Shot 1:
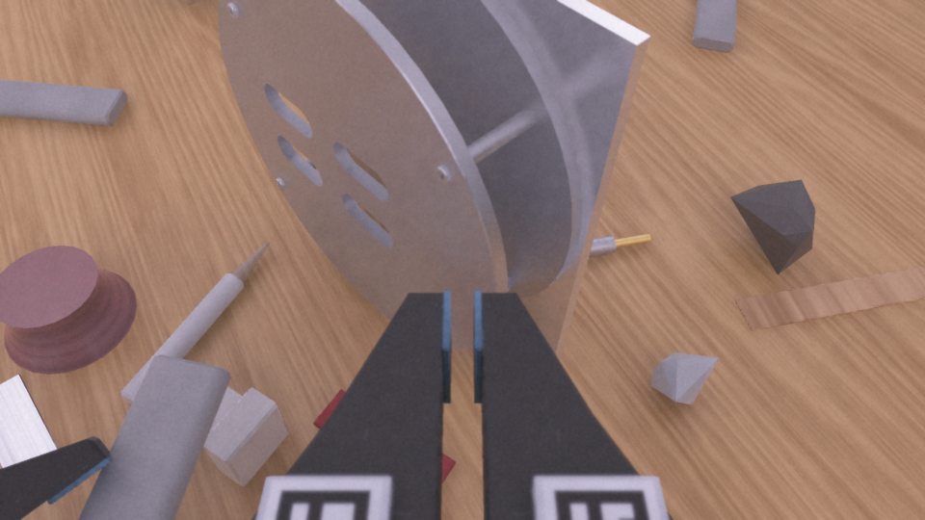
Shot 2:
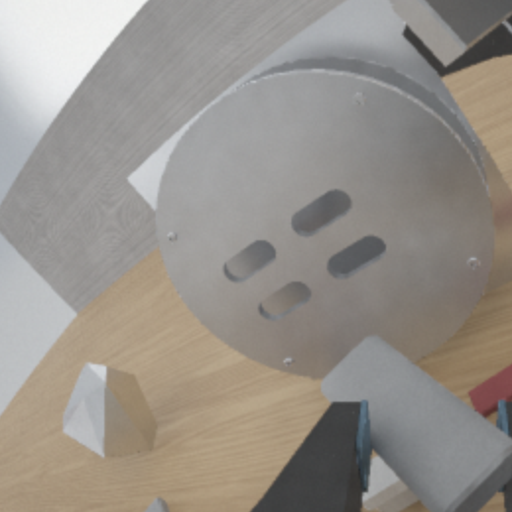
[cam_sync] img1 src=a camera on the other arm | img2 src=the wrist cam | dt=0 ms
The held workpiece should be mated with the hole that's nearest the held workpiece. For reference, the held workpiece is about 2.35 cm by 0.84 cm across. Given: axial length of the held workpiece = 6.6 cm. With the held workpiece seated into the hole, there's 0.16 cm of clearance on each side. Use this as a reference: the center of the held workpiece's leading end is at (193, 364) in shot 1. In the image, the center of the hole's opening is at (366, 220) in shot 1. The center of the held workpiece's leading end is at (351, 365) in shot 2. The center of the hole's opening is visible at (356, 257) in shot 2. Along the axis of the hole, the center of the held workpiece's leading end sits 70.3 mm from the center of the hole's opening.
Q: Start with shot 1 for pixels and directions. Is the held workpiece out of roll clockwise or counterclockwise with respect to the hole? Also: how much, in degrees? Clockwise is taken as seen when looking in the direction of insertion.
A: 2.0° clockwise
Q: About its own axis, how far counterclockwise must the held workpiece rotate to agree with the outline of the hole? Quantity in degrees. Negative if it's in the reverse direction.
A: 2.0
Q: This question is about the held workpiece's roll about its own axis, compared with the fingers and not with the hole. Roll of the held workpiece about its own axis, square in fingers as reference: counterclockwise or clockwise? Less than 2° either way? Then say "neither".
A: counterclockwise
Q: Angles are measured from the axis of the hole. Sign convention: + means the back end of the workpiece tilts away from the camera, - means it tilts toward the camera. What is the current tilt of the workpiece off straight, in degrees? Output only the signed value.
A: -13.7
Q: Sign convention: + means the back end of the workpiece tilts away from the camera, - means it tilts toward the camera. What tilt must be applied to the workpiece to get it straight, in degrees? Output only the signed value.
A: +13.7
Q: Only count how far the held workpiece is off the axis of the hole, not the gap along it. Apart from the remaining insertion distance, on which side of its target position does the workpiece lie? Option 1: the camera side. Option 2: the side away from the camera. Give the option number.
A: 1
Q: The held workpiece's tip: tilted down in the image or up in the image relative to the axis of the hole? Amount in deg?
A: 32.2° up
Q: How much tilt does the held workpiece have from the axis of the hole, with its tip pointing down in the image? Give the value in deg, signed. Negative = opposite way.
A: -32.2
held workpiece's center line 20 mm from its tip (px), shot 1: (164, 431)
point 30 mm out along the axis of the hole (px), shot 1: (293, 269)
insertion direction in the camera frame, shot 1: [0.72, -0.54, 0.43]
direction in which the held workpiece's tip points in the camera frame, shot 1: [0.21, -0.85, 0.48]
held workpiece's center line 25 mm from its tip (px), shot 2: (391, 403)
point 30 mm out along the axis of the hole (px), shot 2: (345, 298)
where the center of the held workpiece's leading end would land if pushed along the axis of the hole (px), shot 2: (373, 251)
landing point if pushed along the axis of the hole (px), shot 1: (381, 236)
